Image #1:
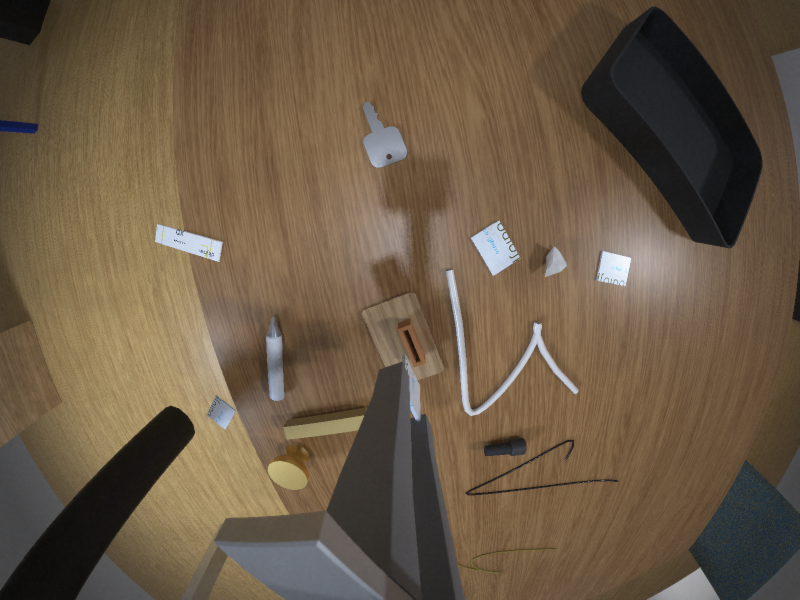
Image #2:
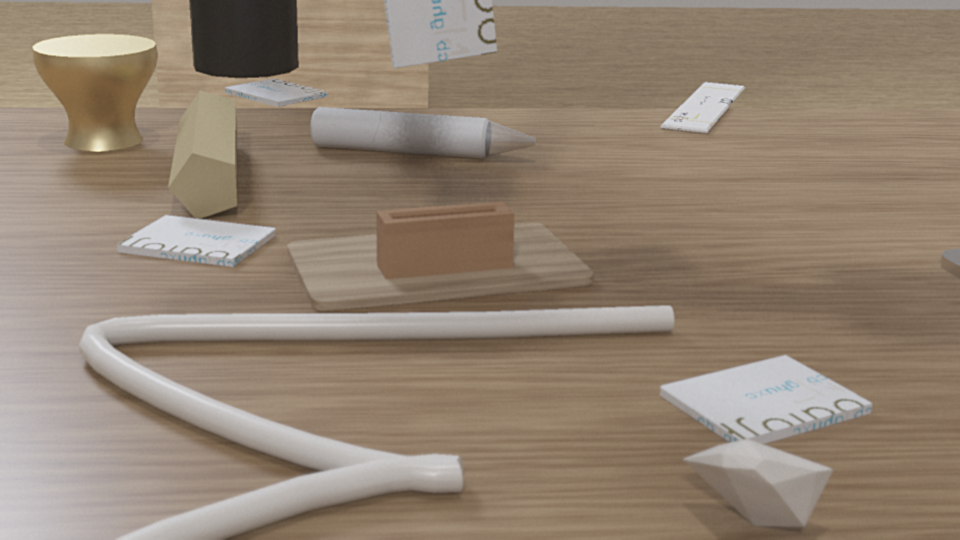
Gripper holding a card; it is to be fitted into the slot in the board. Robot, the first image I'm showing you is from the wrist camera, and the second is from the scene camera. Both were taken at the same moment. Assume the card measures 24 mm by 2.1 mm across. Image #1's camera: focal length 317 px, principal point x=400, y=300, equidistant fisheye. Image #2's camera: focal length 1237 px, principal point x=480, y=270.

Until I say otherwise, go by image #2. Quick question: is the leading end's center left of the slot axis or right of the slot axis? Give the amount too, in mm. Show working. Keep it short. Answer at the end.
Leading end at x=445, y=59, slot at x=445, y=212
Gap along the axis ≈ 35.9 mm
Pushed straight in, it lands at x=443, y=210
Its miss has a component of 1.8 px left
Scale that way ≈ 4.24 px/mm
Offset = 1.8 / 4.24 = 0.4 mm
Answer: 0.4 mm left
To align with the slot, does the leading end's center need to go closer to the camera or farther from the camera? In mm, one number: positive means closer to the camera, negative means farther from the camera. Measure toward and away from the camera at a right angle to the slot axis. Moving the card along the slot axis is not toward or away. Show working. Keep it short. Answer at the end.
Image #2: leading end at x=445, y=59, slot at x=445, y=212
Image #1: leading end at x=411, y=370, slot at x=412, y=346
Let g be the gap along the axis, d the offset away from image #2's camera, and s the offset to the right in image #2
s ≈ -0.4 mm
In image #2 it looks 34.3 mm out along the axis: 0.95 g + 0.31 d = 34.3
In image #1 it looks -0.8 mm across the axis (right is positive): -1.0 d - 0.07 s = -0.8
Solving: g = 35.8 mm, d = 0.8 mm
Answer: 0.8
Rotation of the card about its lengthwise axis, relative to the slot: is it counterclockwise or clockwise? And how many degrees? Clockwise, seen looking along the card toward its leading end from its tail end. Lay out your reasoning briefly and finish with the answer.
Across its leading end, its midline runs from x=393, y=67 to x=495, y=51
Matched to the slot, that would run from x=393, y=67 to x=495, y=51
So it's rolled about 0°
Answer: 0 deg
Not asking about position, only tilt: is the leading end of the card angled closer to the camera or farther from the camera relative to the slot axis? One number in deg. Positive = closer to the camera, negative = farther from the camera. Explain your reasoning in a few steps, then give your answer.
If it were straight, the card would be seen about 79° from end-on
It's seen about 80° from end-on
Its tail end leans 80 - 79 = 1° farther from the camera, so its leading end points closer to the camera
Answer: 1
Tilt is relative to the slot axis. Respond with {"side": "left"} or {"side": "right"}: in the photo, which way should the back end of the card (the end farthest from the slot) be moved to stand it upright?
{"side": "right"}
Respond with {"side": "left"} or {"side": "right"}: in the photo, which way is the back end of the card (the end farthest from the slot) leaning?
{"side": "left"}
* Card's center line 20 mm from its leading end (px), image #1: x=410, y=391
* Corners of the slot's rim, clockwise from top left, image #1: x=403, y=331, x=407, y=330, x=420, y=361, x=416, y=362
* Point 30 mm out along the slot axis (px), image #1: x=412, y=365
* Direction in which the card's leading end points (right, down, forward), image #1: [0.04, -0.37, 0.93]
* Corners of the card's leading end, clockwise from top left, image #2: x=392, y=67, x=494, y=51, x=497, y=52, x=394, y=68
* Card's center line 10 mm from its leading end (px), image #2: x=440, y=15
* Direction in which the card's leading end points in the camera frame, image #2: [0.10, 0.94, 0.33]
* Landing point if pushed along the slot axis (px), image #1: x=410, y=347
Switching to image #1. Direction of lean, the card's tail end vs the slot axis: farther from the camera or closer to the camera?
Farther
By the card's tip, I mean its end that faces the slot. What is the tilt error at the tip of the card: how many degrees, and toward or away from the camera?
7° toward the camera
